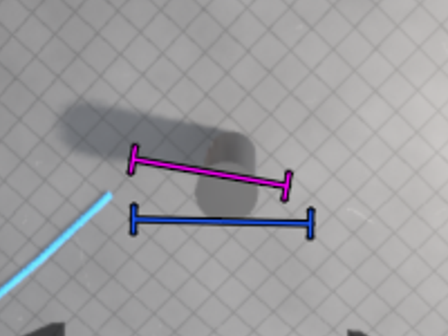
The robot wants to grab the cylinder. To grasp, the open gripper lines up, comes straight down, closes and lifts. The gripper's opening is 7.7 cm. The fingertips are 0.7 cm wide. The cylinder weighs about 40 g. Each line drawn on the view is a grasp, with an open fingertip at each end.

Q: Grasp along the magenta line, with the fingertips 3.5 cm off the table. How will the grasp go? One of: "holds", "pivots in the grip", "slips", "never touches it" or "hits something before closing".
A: holds
